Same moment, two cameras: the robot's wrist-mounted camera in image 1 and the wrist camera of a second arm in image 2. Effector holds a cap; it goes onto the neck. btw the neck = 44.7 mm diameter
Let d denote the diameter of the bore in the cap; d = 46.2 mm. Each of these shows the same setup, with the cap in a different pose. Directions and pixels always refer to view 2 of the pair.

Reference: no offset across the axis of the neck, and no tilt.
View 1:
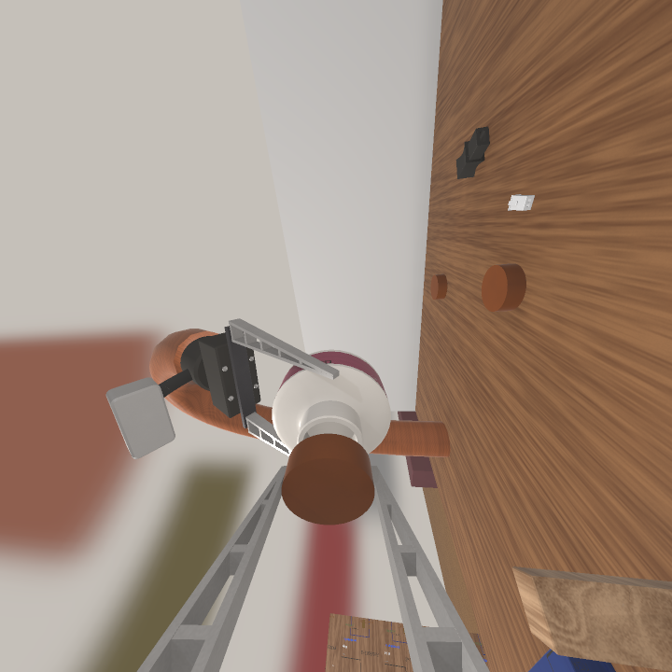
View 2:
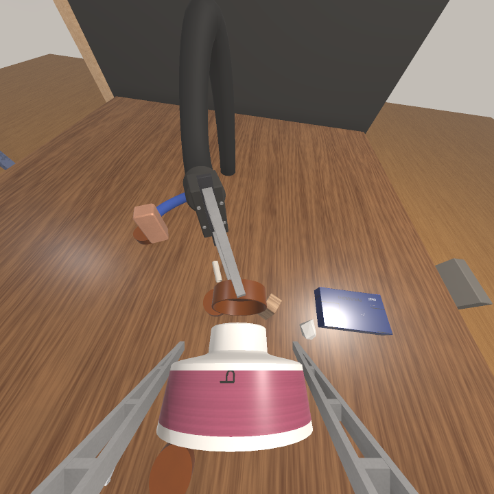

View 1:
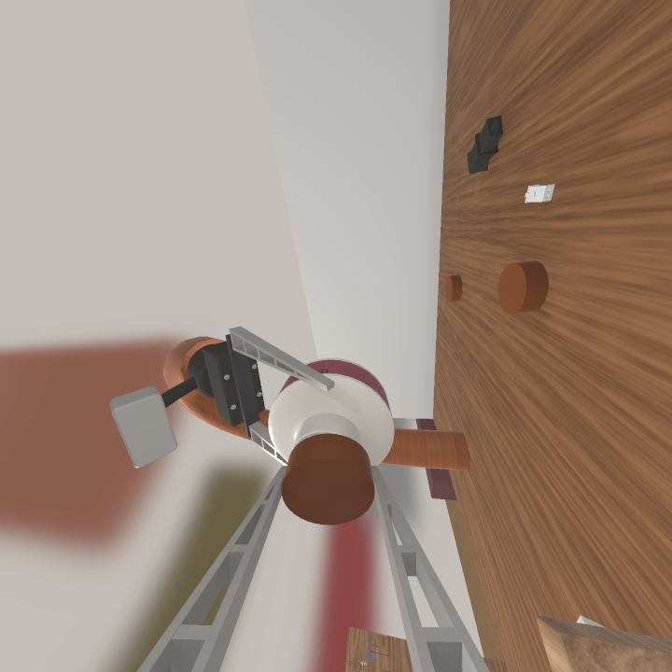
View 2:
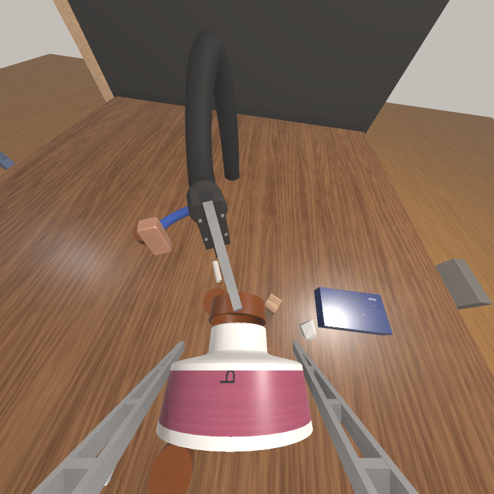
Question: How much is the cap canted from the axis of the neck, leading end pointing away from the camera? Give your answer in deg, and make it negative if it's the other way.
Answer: -4

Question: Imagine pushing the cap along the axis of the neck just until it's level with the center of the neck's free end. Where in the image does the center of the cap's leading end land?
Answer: [237, 329]

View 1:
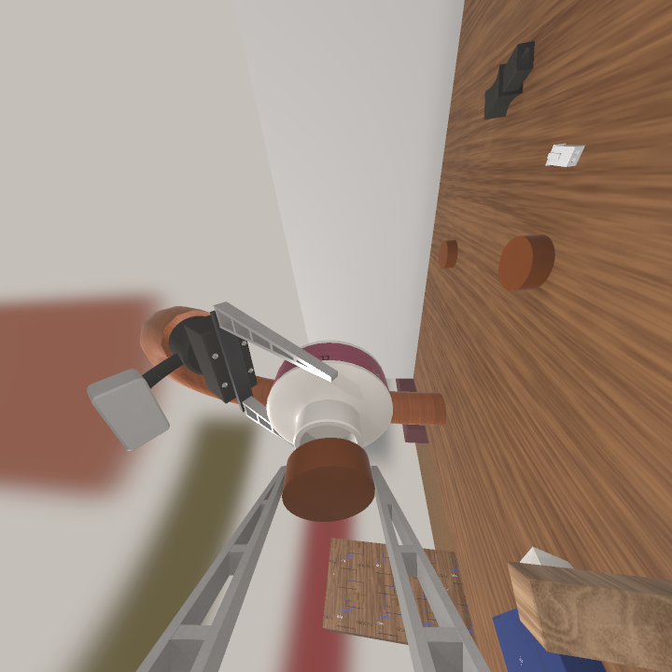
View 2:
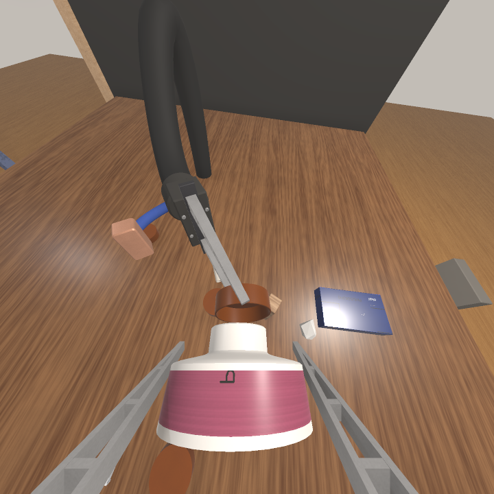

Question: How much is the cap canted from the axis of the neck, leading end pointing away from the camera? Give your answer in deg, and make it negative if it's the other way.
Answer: -4

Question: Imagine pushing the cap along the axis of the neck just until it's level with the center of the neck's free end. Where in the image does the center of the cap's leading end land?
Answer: [242, 328]

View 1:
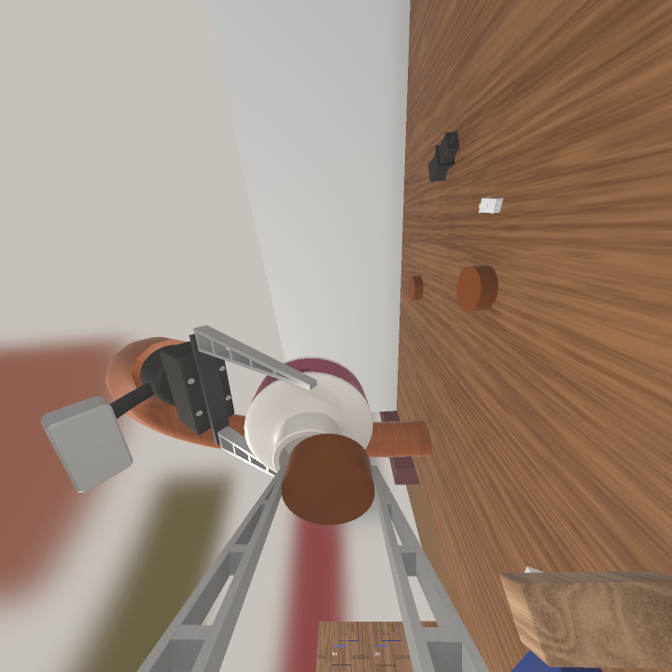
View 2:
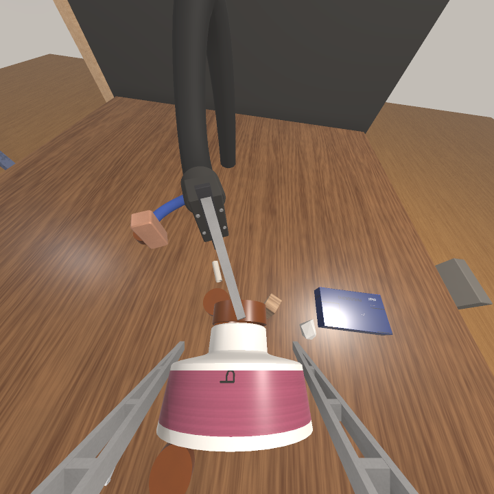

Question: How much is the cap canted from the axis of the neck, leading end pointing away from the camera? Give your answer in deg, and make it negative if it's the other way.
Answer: 5

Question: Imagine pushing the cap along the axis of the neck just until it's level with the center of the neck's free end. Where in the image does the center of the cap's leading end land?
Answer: [239, 331]
